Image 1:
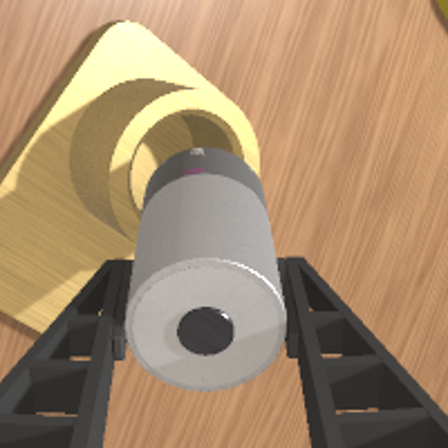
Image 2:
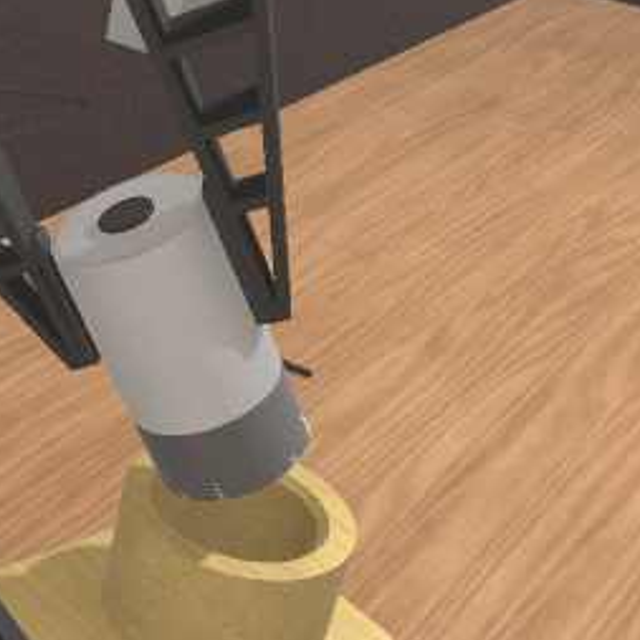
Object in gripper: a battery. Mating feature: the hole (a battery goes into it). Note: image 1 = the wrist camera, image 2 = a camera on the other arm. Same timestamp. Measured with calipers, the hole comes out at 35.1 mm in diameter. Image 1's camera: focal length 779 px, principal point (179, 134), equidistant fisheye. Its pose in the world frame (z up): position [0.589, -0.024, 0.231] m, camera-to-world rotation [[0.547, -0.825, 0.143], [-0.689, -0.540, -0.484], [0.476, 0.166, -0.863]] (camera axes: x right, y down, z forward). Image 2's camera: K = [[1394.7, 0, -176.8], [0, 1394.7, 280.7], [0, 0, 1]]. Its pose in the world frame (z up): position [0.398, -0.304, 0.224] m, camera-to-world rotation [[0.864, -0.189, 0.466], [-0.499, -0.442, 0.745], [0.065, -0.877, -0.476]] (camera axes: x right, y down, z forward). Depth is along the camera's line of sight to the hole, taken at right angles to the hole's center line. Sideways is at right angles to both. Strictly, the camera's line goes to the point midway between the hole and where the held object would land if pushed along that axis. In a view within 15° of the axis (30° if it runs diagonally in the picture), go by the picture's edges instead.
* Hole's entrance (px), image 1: (188, 175)
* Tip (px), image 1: (204, 203)
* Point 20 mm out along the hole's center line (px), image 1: (224, 190)
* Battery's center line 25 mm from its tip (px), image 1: (204, 246)
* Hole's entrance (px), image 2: (238, 505)
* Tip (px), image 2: (232, 449)
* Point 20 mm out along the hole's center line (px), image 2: (257, 430)
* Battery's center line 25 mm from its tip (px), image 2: (191, 359)
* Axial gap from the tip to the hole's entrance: 1.6 cm
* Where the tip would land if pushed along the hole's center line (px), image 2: (217, 509)
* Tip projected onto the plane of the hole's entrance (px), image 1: (176, 189)
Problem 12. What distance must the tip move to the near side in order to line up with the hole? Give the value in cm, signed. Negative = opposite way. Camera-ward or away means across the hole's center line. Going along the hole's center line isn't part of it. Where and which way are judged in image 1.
-0.2
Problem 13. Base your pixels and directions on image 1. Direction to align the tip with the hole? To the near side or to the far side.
Far side
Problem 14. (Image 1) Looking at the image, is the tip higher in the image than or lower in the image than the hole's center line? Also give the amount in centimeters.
Lower, 0.5 cm
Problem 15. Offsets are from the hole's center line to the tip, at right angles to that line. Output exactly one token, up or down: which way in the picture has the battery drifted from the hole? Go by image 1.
down
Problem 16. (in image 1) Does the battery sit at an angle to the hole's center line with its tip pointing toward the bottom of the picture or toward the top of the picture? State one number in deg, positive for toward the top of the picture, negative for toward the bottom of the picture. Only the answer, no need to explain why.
22
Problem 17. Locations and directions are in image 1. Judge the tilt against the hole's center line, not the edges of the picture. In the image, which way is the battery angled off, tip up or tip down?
Tip up
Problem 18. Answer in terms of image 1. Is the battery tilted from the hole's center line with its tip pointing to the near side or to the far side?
Far side
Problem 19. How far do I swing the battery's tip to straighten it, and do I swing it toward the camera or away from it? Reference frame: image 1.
23°, toward the camera
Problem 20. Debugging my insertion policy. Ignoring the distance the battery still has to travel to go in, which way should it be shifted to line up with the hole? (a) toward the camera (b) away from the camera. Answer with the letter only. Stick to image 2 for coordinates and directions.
b
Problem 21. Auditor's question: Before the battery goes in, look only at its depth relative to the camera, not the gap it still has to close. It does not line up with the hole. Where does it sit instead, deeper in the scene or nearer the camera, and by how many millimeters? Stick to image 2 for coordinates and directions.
Nearer the camera, 4 mm
